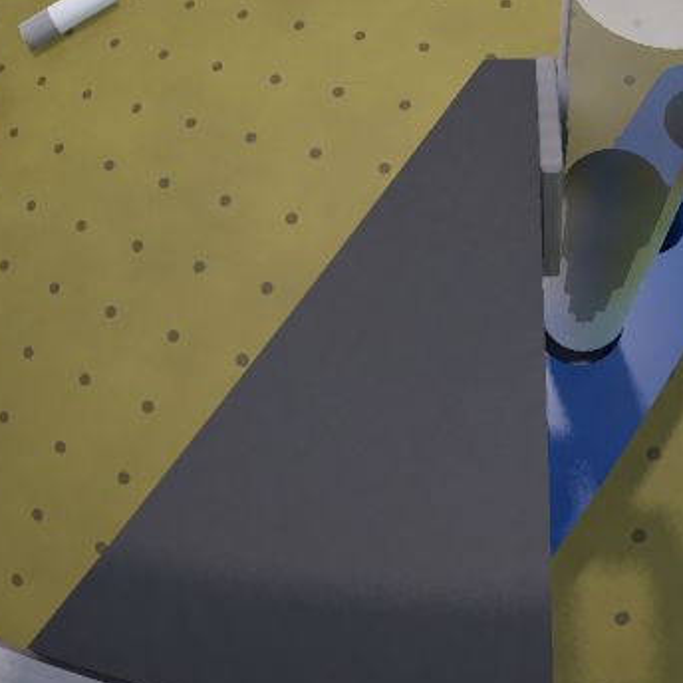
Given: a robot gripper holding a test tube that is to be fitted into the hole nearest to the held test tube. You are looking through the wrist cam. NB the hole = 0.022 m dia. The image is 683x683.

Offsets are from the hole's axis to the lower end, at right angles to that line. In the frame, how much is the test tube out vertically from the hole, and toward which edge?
3.6 mm, toward the bottom edge
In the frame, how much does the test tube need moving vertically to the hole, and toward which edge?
3.6 mm, toward the top edge
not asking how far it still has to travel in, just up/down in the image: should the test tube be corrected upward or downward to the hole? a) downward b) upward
b
